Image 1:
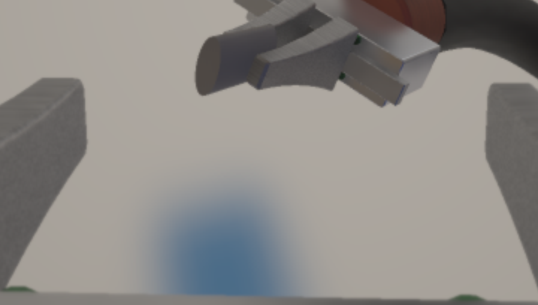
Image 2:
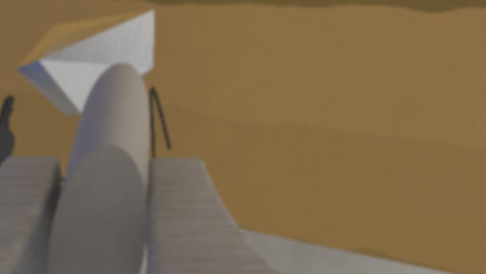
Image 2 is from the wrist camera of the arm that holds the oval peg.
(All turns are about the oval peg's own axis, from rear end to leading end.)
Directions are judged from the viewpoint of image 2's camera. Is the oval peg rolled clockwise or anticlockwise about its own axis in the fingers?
clockwise
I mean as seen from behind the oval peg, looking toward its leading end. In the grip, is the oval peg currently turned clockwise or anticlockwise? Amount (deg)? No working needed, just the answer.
9° clockwise
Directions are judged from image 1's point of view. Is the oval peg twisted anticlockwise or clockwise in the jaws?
anticlockwise
